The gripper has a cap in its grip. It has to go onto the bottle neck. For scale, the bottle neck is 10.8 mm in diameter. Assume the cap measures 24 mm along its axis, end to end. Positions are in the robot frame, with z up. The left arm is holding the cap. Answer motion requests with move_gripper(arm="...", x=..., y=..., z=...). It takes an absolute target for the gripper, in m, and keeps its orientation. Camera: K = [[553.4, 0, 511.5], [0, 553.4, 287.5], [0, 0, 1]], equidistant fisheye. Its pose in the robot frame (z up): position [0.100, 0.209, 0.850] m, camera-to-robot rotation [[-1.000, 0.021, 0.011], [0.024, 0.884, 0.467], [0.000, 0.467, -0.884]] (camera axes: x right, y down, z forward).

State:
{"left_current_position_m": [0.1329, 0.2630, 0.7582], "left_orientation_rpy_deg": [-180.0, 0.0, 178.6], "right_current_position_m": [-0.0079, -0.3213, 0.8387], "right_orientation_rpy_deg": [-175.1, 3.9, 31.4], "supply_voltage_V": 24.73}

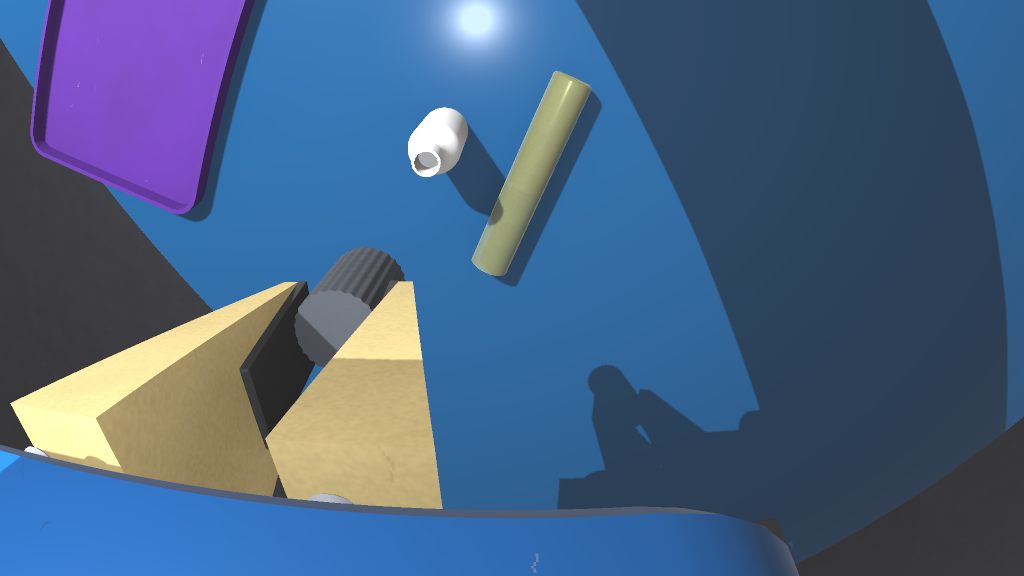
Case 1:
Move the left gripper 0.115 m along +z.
move_gripper(arm="left", x=0.1329, y=0.2630, z=0.8732)

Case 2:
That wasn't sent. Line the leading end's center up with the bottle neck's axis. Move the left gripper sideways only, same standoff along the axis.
move_gripper(arm="left", x=0.1326, y=0.2599, z=0.7582)
